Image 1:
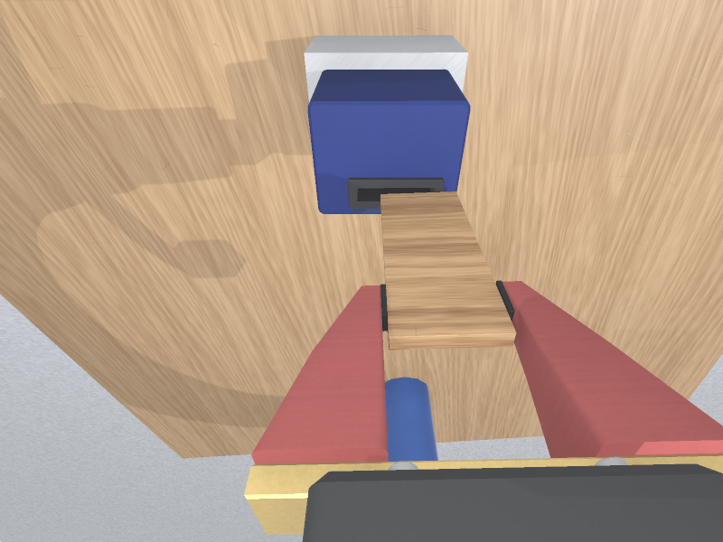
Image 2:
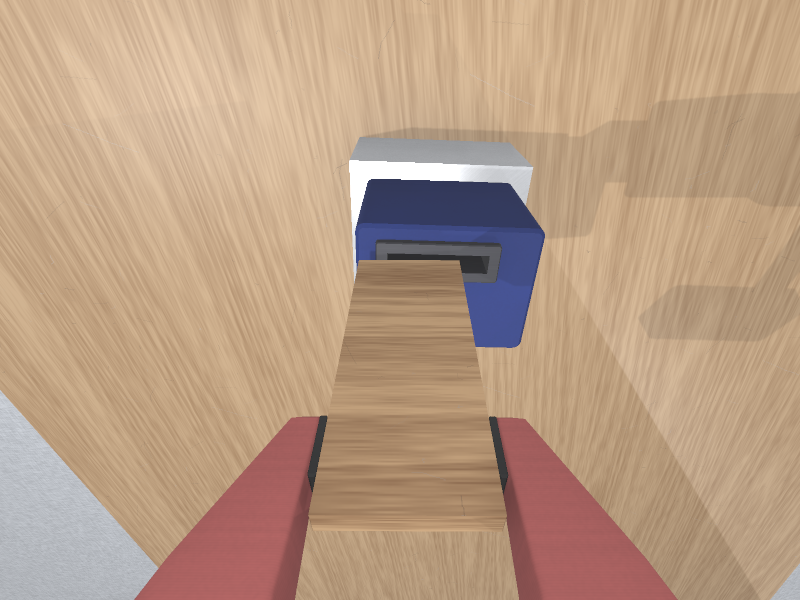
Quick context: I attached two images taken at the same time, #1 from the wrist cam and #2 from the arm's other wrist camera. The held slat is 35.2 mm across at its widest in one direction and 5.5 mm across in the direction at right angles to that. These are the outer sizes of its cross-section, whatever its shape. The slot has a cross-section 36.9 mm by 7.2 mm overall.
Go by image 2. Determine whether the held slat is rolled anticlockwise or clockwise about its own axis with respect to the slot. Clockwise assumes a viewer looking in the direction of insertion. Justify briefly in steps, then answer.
Across its tip, its midline runs from x=359, y=266 to x=458, y=266
Matched to the slot, that would run from x=359, y=264 to x=458, y=268
So it's rolled about 2° anticlockwise
Answer: anticlockwise
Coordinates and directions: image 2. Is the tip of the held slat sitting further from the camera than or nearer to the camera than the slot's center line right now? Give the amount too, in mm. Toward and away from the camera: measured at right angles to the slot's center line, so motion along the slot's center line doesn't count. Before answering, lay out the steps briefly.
Image 2: tip at x=409, y=266, slot at x=437, y=263
Image 1: tip at x=418, y=198, slot at x=395, y=194
Let g be the gap along the axis, d the offset away from image 2's camera, and s the offset to the right in image 2
s ≈ -10.3 mm
In image 2 it looks -0.5 mm out along the axis: 0.47 g + 0.88 d + 0.06 s = -0.5
In image 1 it looks 2.6 mm out along the axis: 0.49 g - 0.87 d = 2.6
Solving: g = 2.8 mm, d = -1.4 mm
Answer: nearer, 1.4 mm
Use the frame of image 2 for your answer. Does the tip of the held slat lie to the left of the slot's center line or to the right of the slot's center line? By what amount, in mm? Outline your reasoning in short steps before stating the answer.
Tip at x=409, y=266, slot at x=437, y=263
Gap along the axis ≈ 2.9 mm
Pushed straight in, it lands at x=409, y=262
Its miss has a component of 28.6 px to the left
Scale that way ≈ 2.76 px/mm
Offset = 28.6 / 2.76 = 10.4 mm
Answer: left, 10.4 mm
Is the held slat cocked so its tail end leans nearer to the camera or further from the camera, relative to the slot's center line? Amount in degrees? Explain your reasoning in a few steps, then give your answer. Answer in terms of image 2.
If it were straight, the held slat would be seen about 28° from end-on
It's seen about 31° from end-on
Its tail end leans 31 - 28 = 3° further from the camera, so its tip points nearer to the camera
Answer: further, 3°
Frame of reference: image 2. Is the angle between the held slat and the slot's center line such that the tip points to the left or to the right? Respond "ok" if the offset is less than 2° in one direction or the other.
ok
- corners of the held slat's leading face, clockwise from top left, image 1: x=380, y=194, x=456, y=191, x=455, y=202, x=380, y=204
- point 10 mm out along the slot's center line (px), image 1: x=396, y=205
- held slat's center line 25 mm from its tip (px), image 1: x=424, y=225
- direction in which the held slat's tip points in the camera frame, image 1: [0.00, -0.61, 0.80]
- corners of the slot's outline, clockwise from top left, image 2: x=386, y=253, x=489, y=256, x=487, y=273, x=386, y=271
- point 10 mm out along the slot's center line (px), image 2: x=439, y=277
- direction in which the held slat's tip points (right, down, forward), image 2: [0.00, -0.59, 0.81]
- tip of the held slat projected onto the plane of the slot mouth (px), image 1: x=417, y=195
